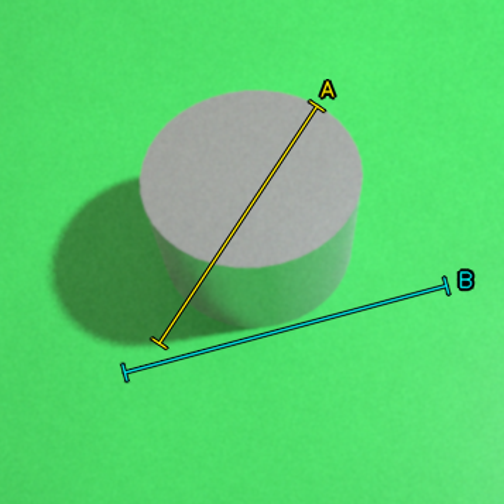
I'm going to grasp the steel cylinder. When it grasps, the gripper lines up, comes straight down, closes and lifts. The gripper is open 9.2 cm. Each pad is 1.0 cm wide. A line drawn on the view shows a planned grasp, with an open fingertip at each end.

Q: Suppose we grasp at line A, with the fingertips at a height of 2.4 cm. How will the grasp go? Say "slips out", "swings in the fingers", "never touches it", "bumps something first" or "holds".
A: holds
